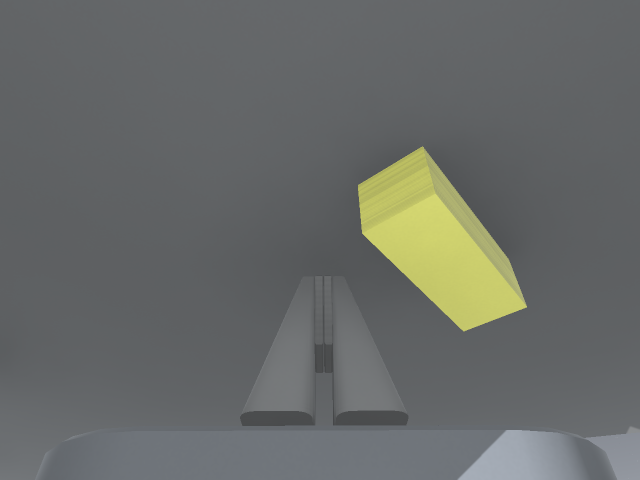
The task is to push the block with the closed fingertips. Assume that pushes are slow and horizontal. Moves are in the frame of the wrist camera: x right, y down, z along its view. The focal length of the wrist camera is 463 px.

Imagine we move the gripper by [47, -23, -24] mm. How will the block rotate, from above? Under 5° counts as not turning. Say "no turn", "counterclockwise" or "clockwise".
clockwise
